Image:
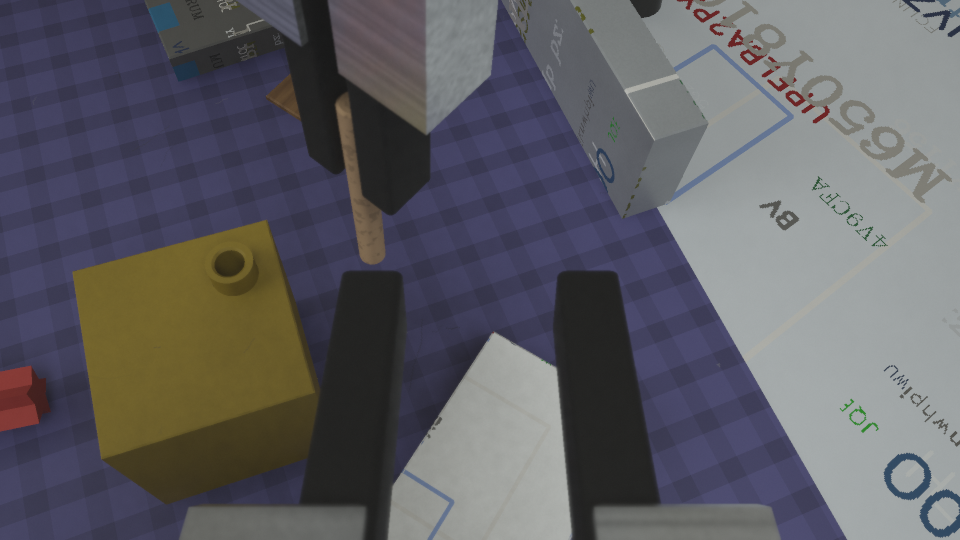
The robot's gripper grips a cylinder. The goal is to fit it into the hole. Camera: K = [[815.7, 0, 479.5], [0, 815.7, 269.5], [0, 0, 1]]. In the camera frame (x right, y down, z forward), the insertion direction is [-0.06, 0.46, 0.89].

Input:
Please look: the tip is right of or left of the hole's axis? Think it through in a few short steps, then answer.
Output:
Tip at (372,254), hole at (229,262)
Gap along the axis ≈ 2.8 mm
Pushed straight in, it lands at (373,259)
Its miss has a component of 139.1 px right
Scale that way ≈ 4.06 px/mm
Offset = 139.1 / 4.06 = 34.3 mm
Answer: right
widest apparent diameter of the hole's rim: 31 px
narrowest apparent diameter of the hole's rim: 26 px
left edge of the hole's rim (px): (214,266)
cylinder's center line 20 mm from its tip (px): (367,212)
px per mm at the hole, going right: 4.2
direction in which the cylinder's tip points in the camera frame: [-0.06, 0.46, 0.89]
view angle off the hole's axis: 31 degrees
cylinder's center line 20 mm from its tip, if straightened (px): (367,212)
